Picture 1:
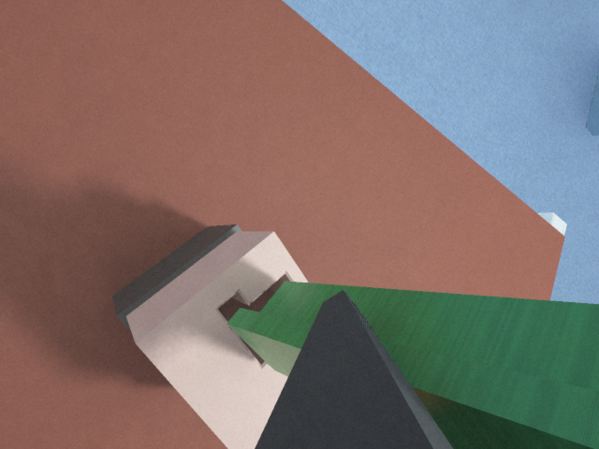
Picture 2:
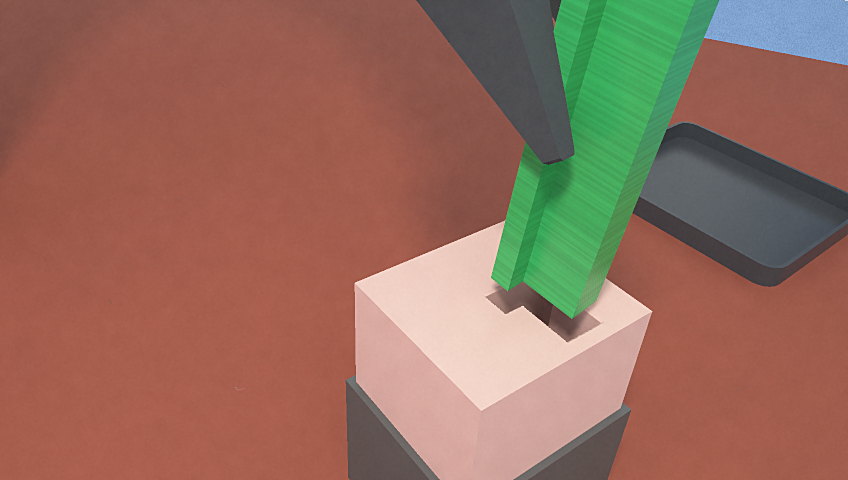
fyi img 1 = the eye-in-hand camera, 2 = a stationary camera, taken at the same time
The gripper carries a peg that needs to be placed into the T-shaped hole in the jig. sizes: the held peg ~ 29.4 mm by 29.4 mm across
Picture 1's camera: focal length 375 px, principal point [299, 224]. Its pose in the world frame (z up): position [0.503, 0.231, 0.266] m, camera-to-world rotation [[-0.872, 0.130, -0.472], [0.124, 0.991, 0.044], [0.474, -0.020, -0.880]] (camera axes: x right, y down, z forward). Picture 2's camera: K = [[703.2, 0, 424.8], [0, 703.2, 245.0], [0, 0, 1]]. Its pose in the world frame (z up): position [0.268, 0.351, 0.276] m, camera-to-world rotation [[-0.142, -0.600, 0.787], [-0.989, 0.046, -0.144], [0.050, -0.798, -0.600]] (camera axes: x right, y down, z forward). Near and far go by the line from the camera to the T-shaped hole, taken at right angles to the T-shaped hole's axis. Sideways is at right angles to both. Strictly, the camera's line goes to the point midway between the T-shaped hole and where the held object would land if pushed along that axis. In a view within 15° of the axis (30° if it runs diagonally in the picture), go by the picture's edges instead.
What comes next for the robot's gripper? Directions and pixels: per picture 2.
Tilt the peg's rear end 5° to the left and 4° away from the viewer, pivoting on its leading end. Twist it 7° clockwise, as seen from its rear end. Shift the peg 1 mm to the right and 1 mm toward the viewer. Then push it straight in.
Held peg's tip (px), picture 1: [272, 318]
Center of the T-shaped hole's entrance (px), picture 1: [269, 312]
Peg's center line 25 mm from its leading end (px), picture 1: [307, 326]
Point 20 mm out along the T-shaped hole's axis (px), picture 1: [290, 321]
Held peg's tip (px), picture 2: [550, 285]
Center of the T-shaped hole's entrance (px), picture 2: [550, 303]
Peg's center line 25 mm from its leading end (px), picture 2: [568, 230]
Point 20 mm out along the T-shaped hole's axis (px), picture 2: [560, 258]
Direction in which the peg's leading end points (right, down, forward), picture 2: [-0.12, 0.74, 0.67]
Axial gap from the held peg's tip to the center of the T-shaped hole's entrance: 7 mm
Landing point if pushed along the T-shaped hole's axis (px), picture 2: [547, 300]
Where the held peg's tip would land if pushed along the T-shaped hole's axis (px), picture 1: [266, 315]
